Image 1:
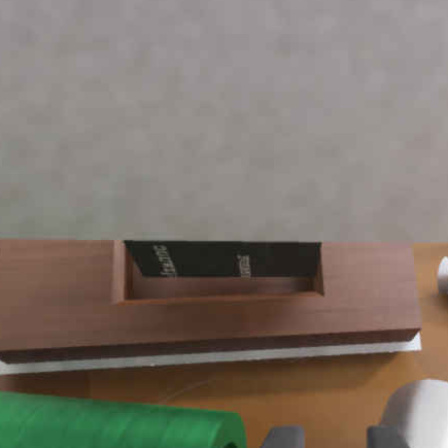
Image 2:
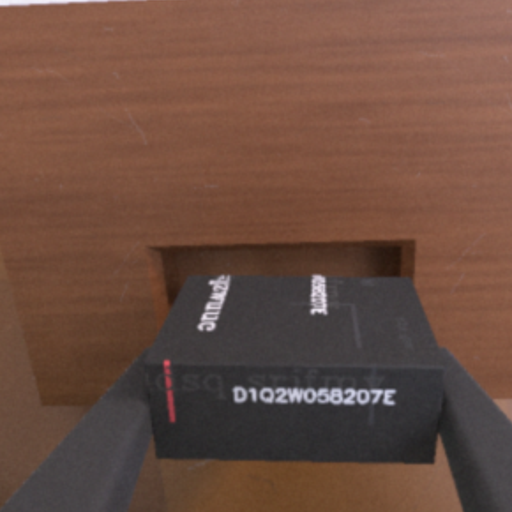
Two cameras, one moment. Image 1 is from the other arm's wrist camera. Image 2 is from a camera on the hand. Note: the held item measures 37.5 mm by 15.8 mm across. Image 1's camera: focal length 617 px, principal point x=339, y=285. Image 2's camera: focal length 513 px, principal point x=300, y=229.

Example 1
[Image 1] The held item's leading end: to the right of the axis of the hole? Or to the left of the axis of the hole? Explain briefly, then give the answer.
Leading end at x=231, y=245, hole at x=219, y=249
Gap along the axis ≈ 3.0 mm
Pushed straight in, it lands at x=232, y=250
Its miss has a component of 13.3 px right
Scale that way ≈ 4.41 px/mm
Offset = 13.3 / 4.41 = 3.0 mm
Answer: right
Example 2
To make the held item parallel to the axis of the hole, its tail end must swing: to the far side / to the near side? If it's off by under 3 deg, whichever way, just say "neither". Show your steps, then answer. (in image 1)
Leading end at x=231, y=245
10 mm back along its center line: x=228, y=225
If it were straight, that would be at x=228, y=225
The difference has a component of 0.0 px to the near side
At about 4.32 px/mm, that's 0.0 / 4.32 = 0.0 mm
Its tail end leans asin(0.0 / 10) = 0° that way
Answer: neither
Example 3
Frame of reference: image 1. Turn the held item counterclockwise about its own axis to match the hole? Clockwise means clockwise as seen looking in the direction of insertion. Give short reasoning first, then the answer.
Across its leading end, its midline runs from x=146, y=245 to x=315, y=245
Matched to the hole, that would run from x=146, y=248 to x=314, y=242
So it's rolled about 2° clockwise
Answer: yes
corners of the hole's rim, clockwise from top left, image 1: x=124, y=211, x=309, y=206, x=315, y=288, x=121, y=297
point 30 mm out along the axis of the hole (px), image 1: x=205, y=185
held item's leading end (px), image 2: x=299, y=316
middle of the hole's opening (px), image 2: x=282, y=307
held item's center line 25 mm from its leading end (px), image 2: x=294, y=414
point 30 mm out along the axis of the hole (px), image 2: x=269, y=424
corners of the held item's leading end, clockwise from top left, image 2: x=189, y=274, x=410, y=276, x=403, y=356, x=195, y=353
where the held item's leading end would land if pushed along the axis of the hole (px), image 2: x=299, y=307
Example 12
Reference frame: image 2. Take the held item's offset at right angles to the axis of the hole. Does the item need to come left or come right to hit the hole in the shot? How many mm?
Left, 3.1 mm
